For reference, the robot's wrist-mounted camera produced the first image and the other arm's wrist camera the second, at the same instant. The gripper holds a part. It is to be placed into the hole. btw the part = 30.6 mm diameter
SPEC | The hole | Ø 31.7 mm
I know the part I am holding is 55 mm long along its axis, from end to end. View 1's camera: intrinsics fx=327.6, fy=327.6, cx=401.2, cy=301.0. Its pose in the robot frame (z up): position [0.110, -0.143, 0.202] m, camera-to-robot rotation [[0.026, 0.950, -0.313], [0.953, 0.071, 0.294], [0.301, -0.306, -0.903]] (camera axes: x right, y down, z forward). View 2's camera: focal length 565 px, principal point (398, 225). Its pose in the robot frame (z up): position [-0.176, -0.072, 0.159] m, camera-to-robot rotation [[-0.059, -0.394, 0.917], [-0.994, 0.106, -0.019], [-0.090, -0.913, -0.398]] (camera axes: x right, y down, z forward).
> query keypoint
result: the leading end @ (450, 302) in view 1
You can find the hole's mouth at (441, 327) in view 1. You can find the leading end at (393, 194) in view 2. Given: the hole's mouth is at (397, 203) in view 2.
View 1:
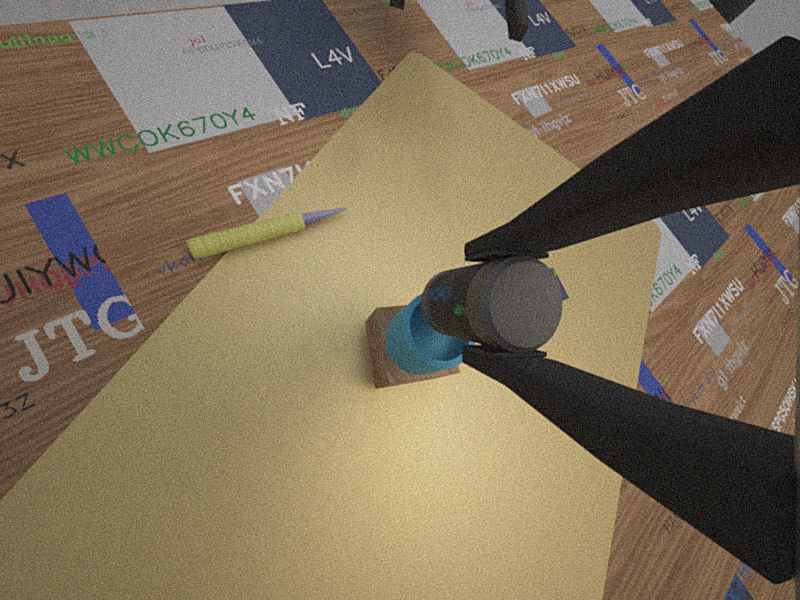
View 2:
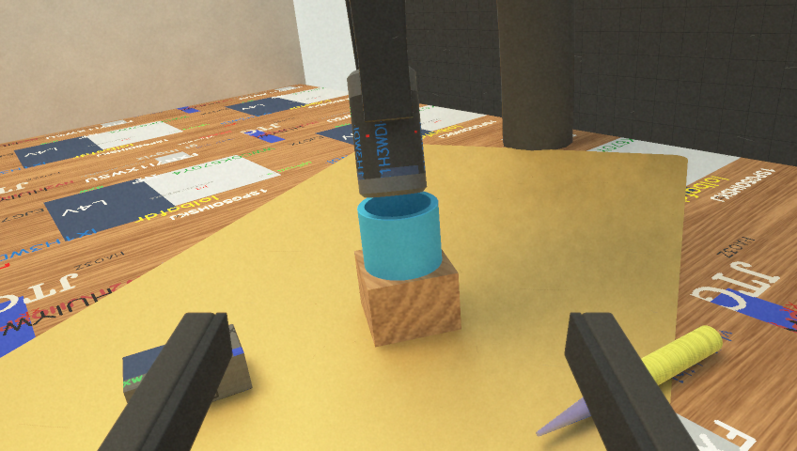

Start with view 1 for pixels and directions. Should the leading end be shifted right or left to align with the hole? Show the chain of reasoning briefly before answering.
Leading end at (450, 302), hole at (441, 327)
Gap along the axis ≈ 8.5 mm
Pushed straight in, it lands at (442, 307)
Its miss has a component of 2.6 px right
Scale that way ≈ 1.9 px/mm
Offset = 2.6 / 1.9 = 1.4 mm
So: Left

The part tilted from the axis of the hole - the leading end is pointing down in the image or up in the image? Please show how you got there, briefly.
Leading end at (450, 302)
50 mm back along its center line: (517, 304)
If it were straight, that would be at (516, 257)
The difference has a component of 44.5 px down in the image
At about 2.86 px/mm, that's 44.5 / 2.86 = 15.6 mm
Its tail end leans asin(15.6 / 50) = 18° that way, so its leading end points up in the image
So: Up

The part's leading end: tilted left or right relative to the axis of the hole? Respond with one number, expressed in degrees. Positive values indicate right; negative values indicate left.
0

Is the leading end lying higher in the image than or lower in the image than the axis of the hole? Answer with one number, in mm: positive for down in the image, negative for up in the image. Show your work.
Leading end at (450, 302), hole at (441, 327)
Gap along the axis ≈ 8.5 mm
Pushed straight in, it lands at (442, 307)
Its miss has a component of 20.2 px up in the image
Scale that way ≈ 1.98 px/mm
Offset = 20.2 / 1.98 = 10.2 mm
So: -10.2
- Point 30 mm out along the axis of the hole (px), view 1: (472, 310)
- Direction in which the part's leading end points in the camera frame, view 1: [-0.29, -0.01, 0.96]
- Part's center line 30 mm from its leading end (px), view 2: (386, 127)
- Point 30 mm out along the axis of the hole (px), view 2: (391, 141)
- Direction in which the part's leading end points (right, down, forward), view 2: [0.10, 0.99, 0.09]
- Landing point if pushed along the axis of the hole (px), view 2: (395, 211)
